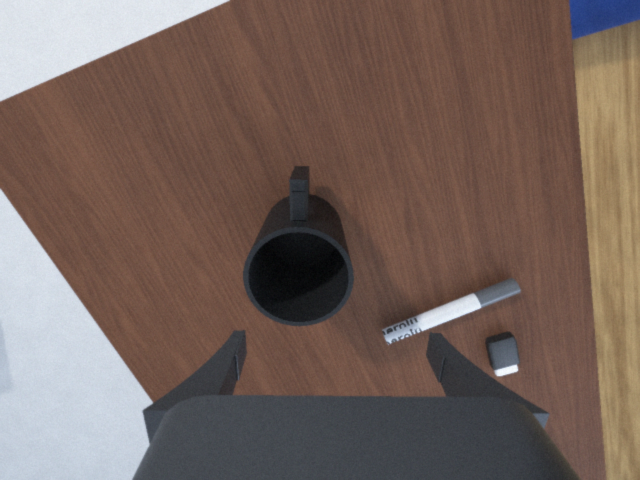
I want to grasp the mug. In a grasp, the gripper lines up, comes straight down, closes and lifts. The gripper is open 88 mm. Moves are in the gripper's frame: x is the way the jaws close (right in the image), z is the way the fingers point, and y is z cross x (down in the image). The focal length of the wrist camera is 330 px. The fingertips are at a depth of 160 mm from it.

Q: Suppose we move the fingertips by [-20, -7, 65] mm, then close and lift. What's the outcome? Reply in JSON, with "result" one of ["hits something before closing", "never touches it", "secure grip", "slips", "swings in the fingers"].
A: {"result": "never touches it"}

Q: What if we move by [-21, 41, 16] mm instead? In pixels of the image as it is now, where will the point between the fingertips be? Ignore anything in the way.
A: [296, 382]

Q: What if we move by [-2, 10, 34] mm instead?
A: [329, 319]

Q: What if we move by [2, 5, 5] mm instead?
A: [339, 344]

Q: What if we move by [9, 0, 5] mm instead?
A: [354, 336]

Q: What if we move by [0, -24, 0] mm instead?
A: [339, 298]

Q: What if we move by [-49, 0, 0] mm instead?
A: [236, 341]

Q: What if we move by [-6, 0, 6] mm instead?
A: [325, 335]

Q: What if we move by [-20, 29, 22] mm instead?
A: [298, 358]
